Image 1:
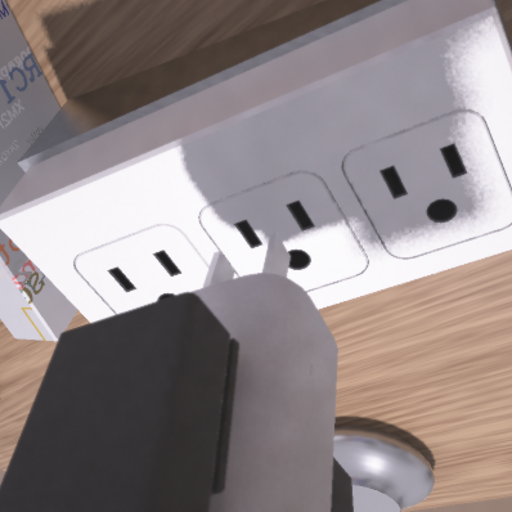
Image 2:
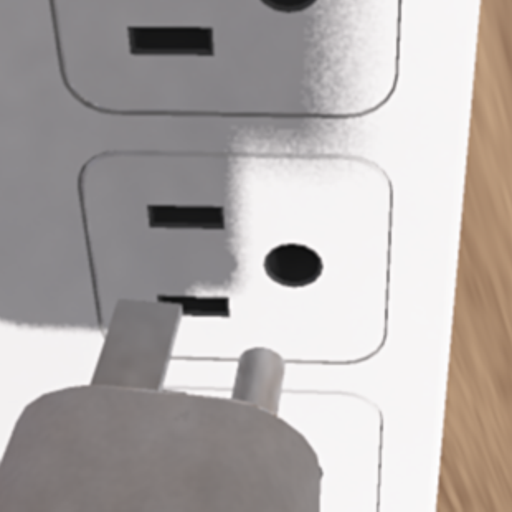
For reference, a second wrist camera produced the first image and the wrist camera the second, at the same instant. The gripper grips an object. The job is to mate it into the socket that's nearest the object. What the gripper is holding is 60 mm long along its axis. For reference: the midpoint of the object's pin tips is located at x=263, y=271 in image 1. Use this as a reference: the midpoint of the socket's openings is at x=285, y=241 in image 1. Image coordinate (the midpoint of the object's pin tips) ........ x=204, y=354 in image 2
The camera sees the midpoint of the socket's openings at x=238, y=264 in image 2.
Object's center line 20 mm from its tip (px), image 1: x=246, y=348
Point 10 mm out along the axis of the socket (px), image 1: x=281, y=274
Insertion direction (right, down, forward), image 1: [0.04, -0.52, 0.85]
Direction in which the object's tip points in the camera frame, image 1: [0.09, -0.47, 0.88]
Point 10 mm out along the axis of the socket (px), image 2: x=229, y=332
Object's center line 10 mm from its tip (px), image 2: x=186, y=433
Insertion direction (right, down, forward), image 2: [0.06, -0.58, 0.82]
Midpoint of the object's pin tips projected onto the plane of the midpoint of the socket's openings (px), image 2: x=215, y=283
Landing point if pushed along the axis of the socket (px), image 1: x=268, y=237

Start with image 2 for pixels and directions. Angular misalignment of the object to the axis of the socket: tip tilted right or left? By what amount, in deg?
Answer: 4° right

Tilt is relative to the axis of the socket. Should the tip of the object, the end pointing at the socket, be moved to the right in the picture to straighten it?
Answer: No

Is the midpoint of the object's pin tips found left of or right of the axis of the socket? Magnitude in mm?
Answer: 2 mm left

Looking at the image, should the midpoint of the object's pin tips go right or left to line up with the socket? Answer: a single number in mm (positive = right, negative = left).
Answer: +2

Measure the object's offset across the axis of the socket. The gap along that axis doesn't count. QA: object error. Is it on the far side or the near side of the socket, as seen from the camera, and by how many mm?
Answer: Far side, 3 mm
